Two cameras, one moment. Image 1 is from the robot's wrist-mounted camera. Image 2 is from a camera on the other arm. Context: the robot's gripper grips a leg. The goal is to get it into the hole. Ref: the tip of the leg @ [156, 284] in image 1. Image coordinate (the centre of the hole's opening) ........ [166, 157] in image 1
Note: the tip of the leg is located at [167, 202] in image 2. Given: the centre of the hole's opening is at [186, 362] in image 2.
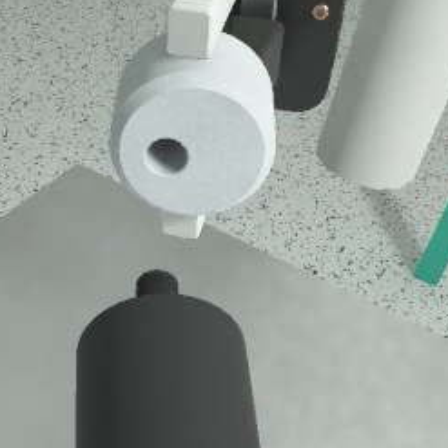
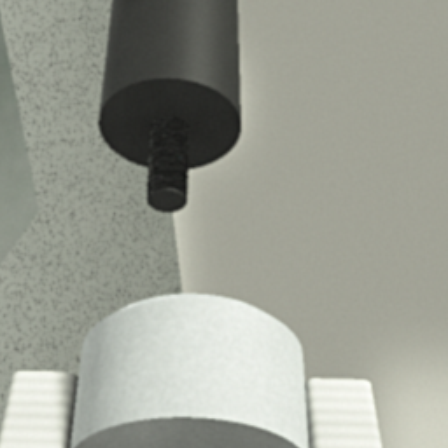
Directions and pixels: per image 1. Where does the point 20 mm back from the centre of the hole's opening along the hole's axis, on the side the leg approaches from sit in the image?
[161, 216]

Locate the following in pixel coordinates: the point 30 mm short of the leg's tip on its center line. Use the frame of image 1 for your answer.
[164, 409]

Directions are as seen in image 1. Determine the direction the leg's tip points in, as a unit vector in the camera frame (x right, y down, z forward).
[-0.04, -0.73, 0.68]

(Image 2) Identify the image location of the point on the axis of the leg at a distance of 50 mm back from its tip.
[174, 15]

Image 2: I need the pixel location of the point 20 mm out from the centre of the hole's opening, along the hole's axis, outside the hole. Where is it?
[189, 264]

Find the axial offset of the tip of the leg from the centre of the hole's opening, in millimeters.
34.6 mm

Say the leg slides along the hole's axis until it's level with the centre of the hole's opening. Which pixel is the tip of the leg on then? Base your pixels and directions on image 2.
[158, 361]

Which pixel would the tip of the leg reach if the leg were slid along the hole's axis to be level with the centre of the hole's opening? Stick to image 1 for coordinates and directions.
[166, 176]

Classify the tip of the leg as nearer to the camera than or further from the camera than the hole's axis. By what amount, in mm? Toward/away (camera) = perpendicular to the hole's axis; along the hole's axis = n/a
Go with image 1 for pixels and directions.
Further, 4.5 mm

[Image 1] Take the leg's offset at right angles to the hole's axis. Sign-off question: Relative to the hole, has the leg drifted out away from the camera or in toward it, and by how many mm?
Out away from the camera, 4.5 mm

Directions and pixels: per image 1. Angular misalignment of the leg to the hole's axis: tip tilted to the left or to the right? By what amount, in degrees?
Left, 6°

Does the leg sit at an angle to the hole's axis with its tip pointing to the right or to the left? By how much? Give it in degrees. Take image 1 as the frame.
Left, 6°

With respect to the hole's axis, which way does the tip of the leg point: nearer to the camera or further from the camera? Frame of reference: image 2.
Further

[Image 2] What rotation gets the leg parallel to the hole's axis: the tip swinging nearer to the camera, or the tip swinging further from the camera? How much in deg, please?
Nearer, 6°
